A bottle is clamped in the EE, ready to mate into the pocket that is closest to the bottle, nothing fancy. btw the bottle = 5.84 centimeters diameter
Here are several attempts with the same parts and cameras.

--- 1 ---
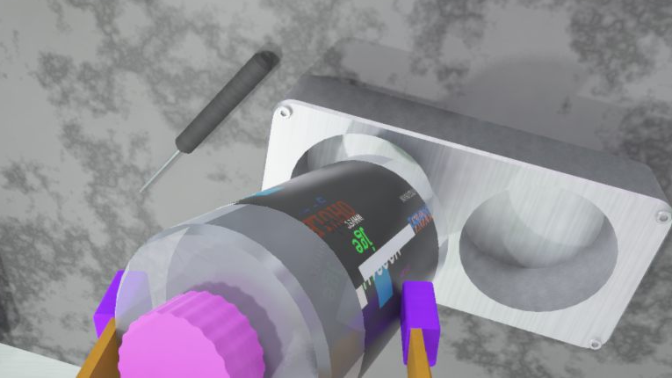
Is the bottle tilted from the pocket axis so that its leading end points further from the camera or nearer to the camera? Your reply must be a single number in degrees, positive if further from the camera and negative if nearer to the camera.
12

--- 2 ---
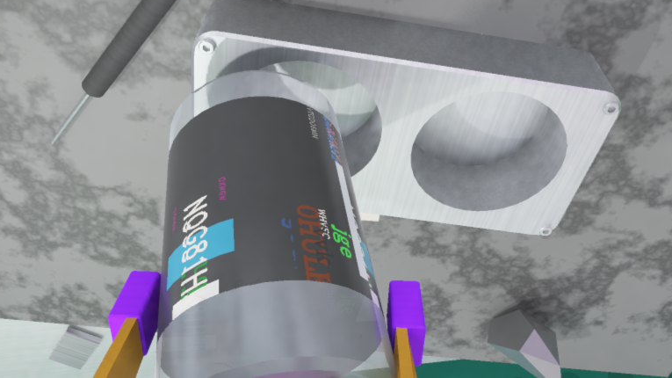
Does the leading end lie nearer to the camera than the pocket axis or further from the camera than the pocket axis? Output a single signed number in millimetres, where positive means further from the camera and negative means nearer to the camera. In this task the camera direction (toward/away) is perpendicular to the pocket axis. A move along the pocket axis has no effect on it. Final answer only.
-3
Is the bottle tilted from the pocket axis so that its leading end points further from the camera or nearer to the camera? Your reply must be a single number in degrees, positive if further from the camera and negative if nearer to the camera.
-3

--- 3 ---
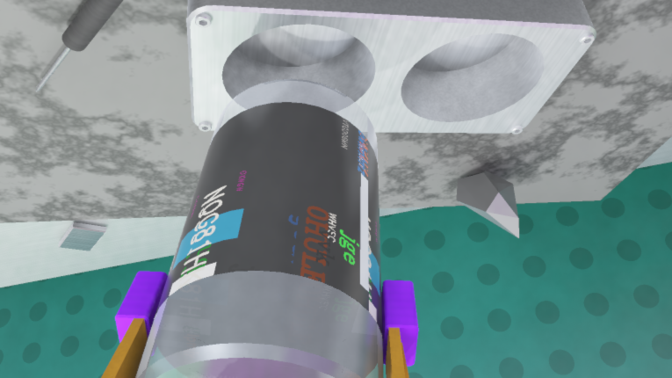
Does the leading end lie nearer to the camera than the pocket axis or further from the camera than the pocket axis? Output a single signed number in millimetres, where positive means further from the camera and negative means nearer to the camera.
0
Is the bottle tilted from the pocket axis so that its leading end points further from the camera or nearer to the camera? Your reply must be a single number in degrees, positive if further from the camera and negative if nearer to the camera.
20

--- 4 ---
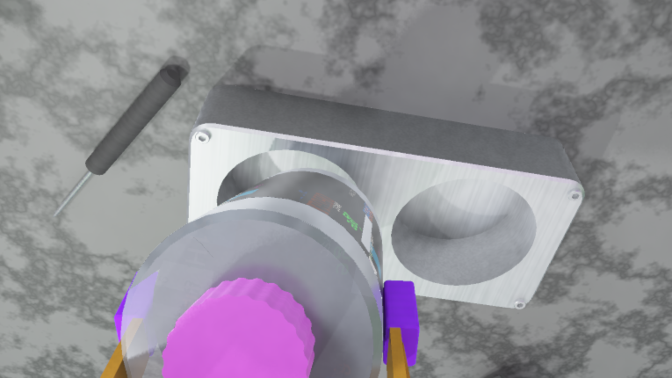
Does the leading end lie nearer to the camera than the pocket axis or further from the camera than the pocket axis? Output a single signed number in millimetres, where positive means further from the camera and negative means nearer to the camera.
3
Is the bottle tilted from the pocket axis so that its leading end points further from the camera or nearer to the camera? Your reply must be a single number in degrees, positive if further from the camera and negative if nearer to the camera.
31

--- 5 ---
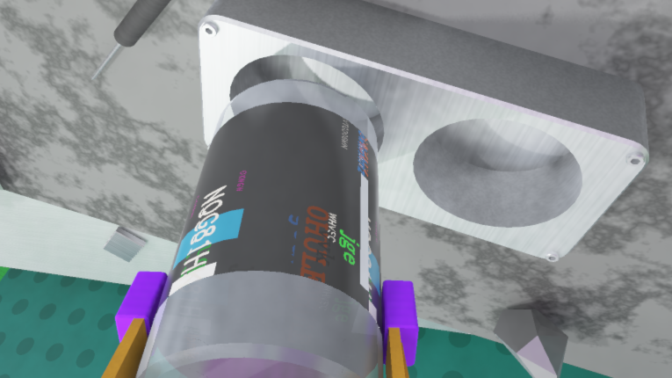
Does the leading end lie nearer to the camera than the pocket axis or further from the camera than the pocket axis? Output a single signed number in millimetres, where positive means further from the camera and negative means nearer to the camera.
4
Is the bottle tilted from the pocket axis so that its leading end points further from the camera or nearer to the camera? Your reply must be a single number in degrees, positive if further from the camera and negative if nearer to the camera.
14

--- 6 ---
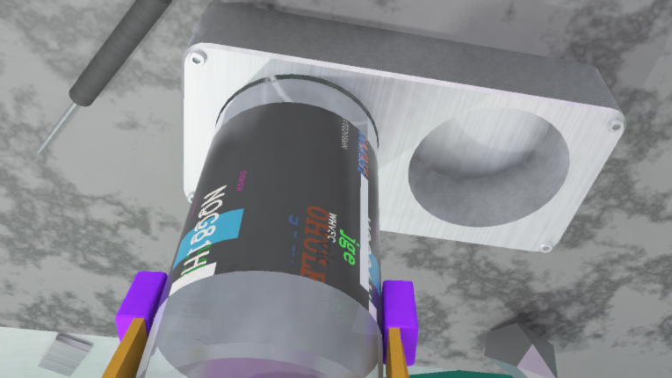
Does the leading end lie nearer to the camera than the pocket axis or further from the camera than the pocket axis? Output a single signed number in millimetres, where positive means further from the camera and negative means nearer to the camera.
0
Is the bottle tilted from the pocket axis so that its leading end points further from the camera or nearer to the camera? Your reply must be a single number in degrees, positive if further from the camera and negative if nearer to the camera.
0

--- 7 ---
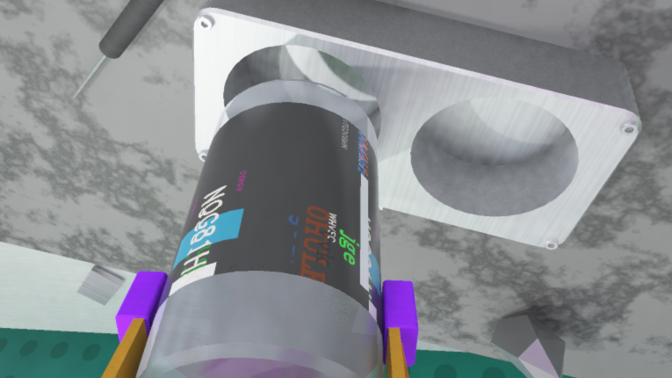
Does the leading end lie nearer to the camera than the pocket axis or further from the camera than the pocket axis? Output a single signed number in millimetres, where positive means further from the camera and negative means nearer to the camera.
6
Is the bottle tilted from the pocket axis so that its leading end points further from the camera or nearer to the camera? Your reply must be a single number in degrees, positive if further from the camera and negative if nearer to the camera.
6

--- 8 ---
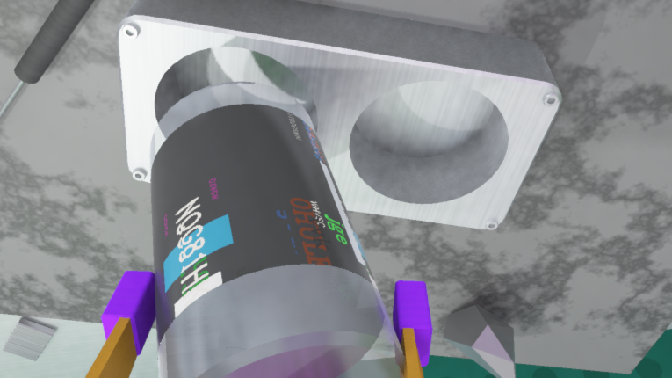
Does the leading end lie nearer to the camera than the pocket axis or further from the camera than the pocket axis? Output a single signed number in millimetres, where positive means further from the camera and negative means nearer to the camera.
6
